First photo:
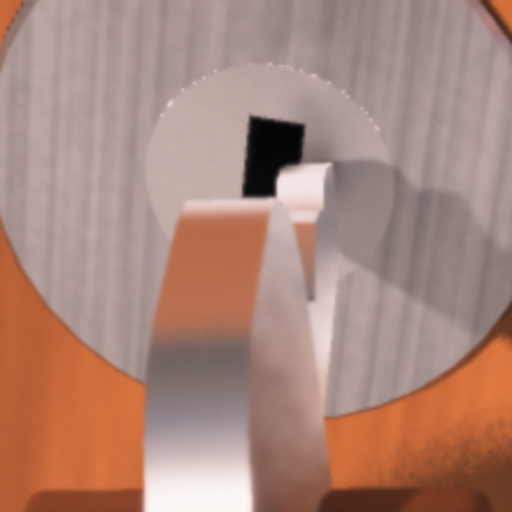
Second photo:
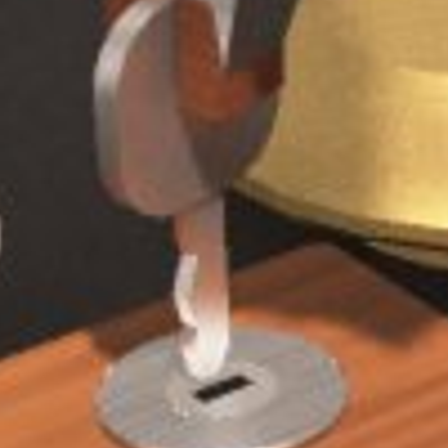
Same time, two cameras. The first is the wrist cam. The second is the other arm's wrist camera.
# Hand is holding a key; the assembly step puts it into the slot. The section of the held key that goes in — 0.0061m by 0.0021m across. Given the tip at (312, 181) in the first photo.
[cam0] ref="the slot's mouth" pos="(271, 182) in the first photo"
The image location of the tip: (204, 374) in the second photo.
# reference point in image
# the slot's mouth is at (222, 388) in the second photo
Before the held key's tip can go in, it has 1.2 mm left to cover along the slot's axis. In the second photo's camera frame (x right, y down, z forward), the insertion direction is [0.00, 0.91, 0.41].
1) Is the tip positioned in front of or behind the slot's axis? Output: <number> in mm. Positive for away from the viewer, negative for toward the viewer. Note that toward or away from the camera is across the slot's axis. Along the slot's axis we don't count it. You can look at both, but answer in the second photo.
+1.2

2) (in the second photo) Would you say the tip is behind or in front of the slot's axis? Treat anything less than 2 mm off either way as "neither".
neither

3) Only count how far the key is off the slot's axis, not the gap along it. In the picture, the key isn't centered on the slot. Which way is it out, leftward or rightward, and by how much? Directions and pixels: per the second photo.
Leftward, 1.8 mm

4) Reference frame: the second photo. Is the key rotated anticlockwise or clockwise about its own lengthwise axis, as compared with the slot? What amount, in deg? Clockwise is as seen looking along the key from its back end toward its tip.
12.5° anticlockwise
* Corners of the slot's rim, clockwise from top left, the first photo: (249, 114), (305, 123), (292, 247), (237, 239)
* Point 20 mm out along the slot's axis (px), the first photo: (238, 378)
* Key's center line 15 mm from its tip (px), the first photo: (293, 324)
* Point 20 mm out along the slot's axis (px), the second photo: (214, 227)
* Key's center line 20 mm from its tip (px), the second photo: (196, 213)
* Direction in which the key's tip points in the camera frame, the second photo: [0.00, 0.91, 0.41]
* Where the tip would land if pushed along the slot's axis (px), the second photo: (204, 384)
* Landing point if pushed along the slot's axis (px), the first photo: (313, 171)

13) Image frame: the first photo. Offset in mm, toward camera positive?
1.0 mm

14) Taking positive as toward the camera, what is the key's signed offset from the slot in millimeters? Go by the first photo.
+1.0 mm
